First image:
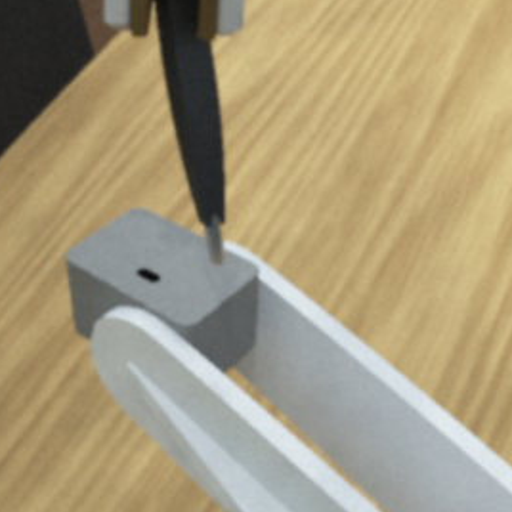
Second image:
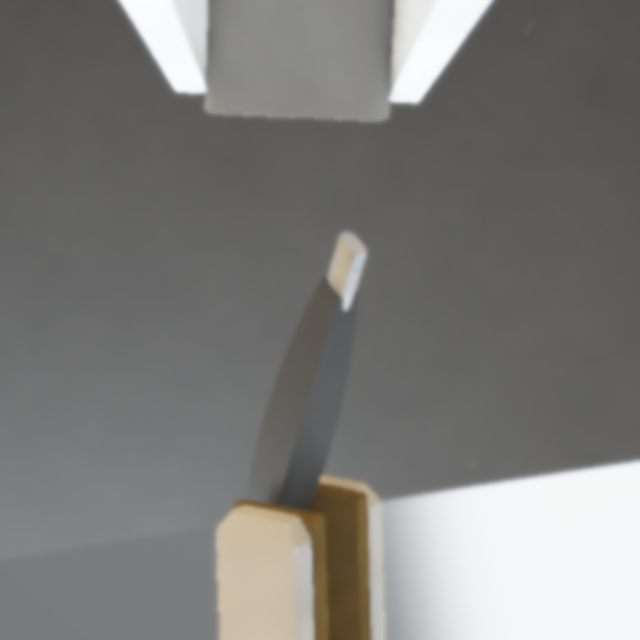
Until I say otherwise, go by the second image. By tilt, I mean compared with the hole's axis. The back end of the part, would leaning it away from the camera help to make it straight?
No
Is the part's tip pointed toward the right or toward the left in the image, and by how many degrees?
Toward the right, 11°
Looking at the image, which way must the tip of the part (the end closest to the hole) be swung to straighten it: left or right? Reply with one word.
left
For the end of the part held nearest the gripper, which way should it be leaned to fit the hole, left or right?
right
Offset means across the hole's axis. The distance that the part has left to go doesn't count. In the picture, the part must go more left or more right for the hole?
More left
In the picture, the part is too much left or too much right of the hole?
Too much right
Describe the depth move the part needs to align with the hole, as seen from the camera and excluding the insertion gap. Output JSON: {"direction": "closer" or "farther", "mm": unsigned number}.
{"direction": "farther", "mm": 15.2}
